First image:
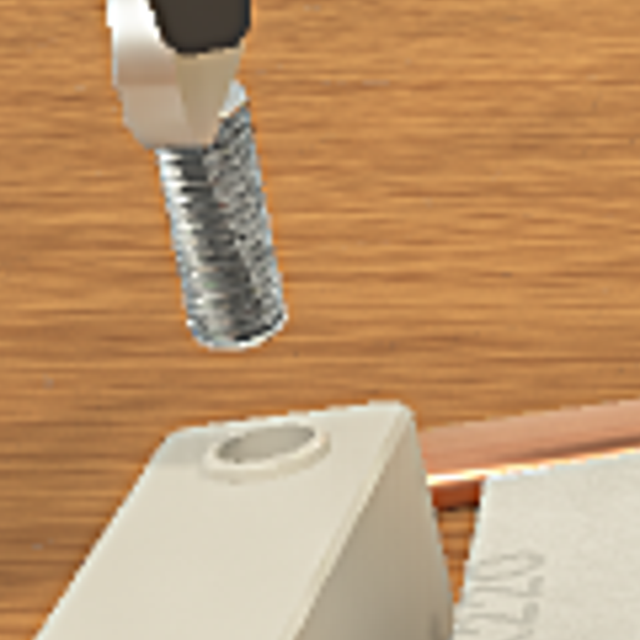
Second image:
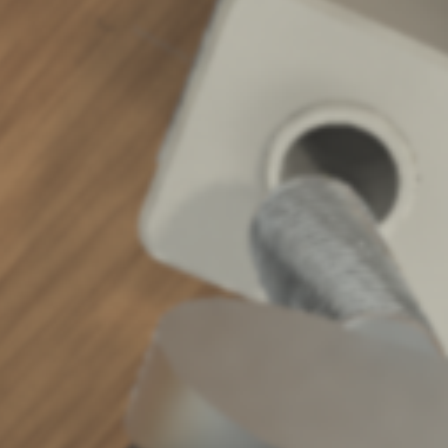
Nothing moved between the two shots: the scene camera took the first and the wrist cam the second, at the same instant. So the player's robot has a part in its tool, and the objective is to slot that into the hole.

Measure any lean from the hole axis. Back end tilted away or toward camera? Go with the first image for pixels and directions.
toward
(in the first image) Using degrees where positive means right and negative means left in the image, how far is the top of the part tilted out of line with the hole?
2°
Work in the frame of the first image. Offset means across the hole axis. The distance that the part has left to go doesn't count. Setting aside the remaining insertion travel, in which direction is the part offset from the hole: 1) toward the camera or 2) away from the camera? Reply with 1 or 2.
2
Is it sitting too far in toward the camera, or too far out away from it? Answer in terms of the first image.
Too far out away from it
